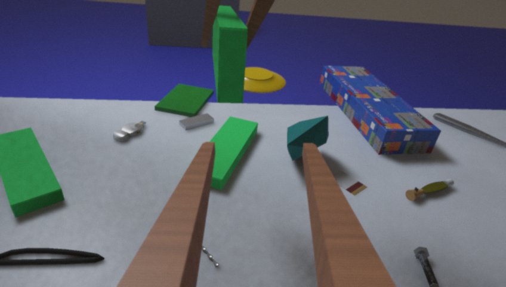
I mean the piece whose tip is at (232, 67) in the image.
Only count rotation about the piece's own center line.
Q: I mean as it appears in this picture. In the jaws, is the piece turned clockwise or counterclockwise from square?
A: Counterclockwise
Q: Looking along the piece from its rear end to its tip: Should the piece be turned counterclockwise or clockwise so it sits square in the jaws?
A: Counterclockwise
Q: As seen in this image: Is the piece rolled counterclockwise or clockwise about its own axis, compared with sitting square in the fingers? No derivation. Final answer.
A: Counterclockwise
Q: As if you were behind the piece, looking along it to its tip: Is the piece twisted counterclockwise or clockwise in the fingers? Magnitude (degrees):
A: Clockwise, 17°
